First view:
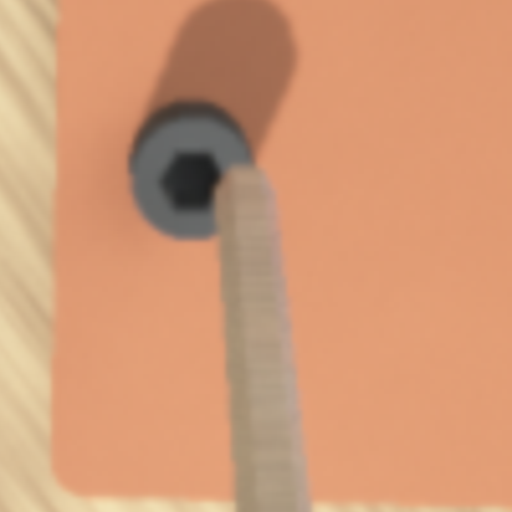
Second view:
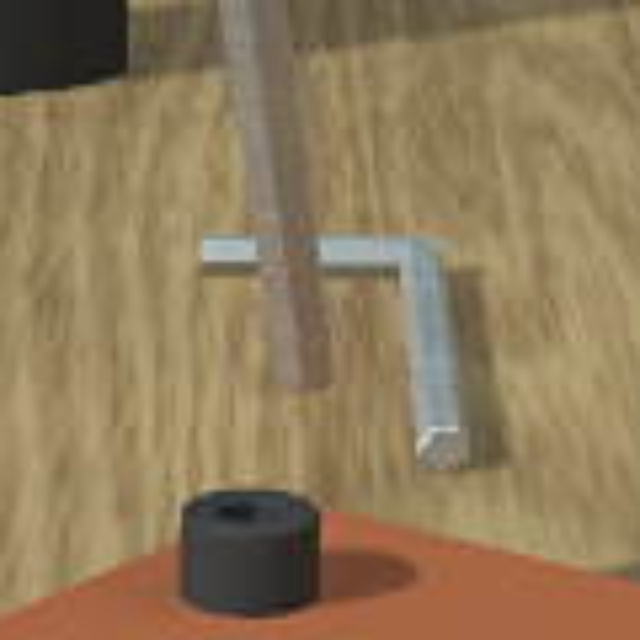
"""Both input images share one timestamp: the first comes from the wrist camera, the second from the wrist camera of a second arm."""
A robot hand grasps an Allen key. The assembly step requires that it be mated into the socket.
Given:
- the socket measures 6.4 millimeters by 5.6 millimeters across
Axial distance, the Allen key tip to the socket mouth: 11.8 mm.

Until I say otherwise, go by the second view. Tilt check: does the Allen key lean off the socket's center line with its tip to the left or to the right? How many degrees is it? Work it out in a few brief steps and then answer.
Tip at [306, 381]
30 mm back along its center line: [259, 47]
If it were straight, that would be at [318, 20]
The difference has a component of 58.9 px to the left
At about 12.33 px/mm, that's 58.9 / 12.33 = 4.8 mm
Its back end leans asin(4.8 / 30) = 9° that way, so its tip points to the right
=> right, 9 deg
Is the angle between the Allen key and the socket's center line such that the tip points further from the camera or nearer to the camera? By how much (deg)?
further, 12 deg
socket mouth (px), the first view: [193, 180]
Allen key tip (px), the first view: [244, 189]
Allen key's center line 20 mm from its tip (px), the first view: [255, 307]
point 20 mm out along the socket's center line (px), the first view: [204, 233]
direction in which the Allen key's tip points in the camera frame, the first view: [0.02, -0.69, 0.72]
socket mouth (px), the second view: [250, 509]
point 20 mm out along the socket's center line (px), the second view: [256, 284]
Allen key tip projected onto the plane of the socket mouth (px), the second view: [302, 512]
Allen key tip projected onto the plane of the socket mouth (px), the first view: [236, 159]
